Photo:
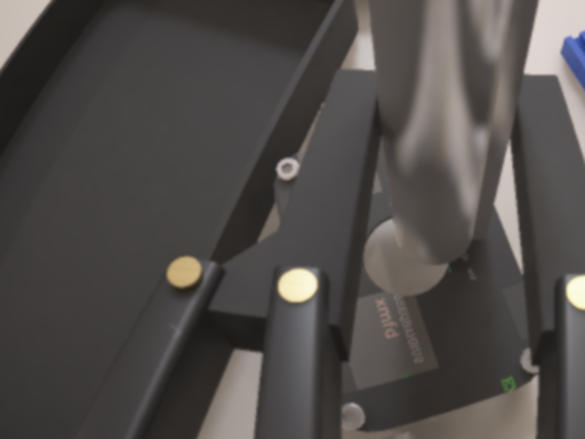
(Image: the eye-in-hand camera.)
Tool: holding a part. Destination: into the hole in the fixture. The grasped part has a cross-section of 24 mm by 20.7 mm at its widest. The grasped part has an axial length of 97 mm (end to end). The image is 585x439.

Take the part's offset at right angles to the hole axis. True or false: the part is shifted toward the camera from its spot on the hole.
False
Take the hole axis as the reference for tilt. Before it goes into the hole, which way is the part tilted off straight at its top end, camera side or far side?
Far side
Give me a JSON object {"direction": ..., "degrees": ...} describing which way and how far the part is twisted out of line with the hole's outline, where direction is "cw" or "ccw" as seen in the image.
{"direction": "cw", "degrees": 19}
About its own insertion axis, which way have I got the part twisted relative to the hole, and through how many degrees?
Clockwise, through 19 degrees.
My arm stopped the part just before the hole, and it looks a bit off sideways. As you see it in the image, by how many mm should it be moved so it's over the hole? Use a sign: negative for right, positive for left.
+8.0 mm
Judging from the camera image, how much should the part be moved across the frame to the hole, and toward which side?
8.0 mm toward the left
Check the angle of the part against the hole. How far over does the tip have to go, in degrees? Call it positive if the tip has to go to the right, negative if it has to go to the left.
+2°
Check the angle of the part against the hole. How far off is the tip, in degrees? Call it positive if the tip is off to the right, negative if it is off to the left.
-2°
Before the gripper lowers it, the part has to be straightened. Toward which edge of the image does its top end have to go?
Left
